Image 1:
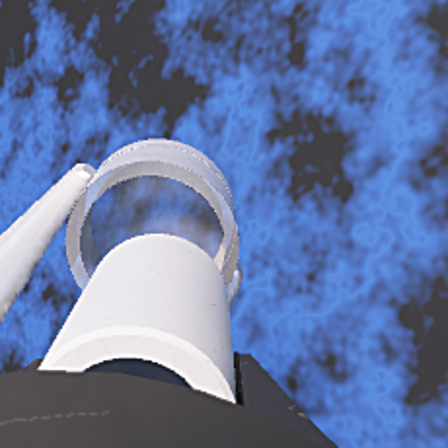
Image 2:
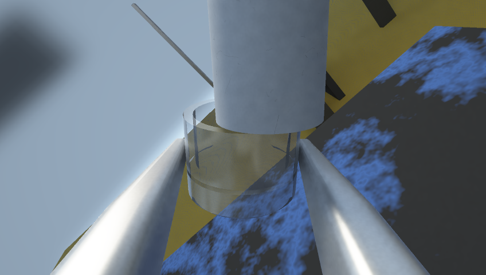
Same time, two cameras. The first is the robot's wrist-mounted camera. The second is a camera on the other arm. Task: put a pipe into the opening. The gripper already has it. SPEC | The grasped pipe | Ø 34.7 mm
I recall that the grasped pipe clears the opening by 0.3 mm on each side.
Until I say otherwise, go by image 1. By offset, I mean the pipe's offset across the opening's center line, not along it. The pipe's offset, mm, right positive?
4.0 mm

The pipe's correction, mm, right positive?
-4.0 mm

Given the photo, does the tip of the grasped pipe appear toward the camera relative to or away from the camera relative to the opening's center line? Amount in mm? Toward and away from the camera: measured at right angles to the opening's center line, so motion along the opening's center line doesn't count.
13.2 mm away

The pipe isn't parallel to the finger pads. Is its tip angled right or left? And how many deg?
0 degrees

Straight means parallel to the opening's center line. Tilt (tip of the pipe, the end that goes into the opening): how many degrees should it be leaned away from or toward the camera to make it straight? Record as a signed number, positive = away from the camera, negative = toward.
-5°

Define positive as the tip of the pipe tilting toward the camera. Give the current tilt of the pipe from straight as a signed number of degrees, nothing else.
-5

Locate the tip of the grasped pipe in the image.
(158, 302)

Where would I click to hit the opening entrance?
(152, 247)

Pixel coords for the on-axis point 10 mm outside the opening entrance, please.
(149, 260)

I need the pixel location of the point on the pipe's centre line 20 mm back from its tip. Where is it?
(152, 328)

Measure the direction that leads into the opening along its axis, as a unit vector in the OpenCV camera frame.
[-0.01, -0.39, 0.92]

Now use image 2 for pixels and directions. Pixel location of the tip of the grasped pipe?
(269, 117)

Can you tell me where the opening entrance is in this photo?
(242, 111)

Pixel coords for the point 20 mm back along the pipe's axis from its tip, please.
(268, 54)

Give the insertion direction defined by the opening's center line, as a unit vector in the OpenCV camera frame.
[-0.01, 0.92, 0.39]

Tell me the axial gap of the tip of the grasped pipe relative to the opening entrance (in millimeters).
1.6

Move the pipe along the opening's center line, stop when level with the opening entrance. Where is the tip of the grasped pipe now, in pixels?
(269, 122)

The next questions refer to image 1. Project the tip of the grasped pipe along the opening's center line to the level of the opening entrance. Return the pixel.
(158, 300)
